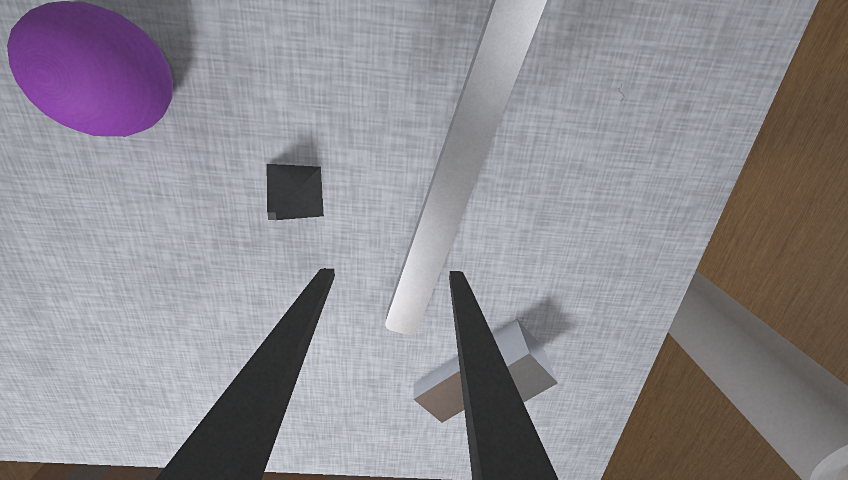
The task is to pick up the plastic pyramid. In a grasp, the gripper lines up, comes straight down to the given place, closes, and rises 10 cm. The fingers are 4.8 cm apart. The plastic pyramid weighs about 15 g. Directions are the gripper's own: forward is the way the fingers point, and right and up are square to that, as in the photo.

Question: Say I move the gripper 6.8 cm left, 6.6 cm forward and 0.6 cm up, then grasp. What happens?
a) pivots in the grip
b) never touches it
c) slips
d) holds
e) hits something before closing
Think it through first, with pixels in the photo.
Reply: Open fingertips: (236, 200) and (321, 203)
Their height above the table: 2.1 cm
Way in: clear.
The fingers overlap it by 2.1 cm from their tips.
Width at the pads: 1.8 cm
Once gripped, the pads press on it about 20° from head-on.
Weight: about 15 g
Center of mass: (290, 197), 0.0 cm horizontally from the middle of where it's gripped
The pads can hold that.
Answer: d

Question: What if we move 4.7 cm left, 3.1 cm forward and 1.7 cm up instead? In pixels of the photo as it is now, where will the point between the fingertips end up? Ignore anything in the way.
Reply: (295, 205)

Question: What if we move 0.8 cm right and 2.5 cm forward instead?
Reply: (412, 247)

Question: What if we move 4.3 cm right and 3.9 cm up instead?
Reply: (505, 187)

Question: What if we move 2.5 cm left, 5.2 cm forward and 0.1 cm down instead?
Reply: (352, 224)
